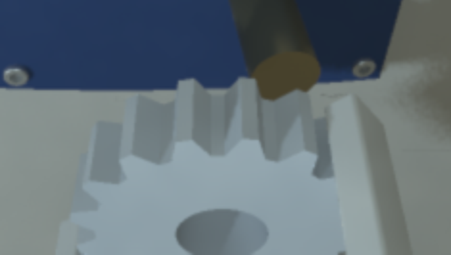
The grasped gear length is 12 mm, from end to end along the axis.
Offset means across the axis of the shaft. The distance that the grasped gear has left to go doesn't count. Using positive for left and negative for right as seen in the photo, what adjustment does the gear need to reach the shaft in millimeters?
-14.3 mm

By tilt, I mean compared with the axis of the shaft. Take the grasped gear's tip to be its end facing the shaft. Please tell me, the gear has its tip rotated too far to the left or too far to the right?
Too far to the right.

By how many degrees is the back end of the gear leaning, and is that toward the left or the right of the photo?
8°, toward the left.

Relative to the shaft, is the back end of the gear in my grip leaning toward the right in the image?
No

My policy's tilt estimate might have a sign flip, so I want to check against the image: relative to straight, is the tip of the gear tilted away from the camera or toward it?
The tip is tilted away from the camera.

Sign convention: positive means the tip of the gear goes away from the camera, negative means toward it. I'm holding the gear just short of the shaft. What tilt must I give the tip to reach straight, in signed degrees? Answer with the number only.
-4

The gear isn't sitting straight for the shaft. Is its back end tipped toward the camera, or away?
Toward
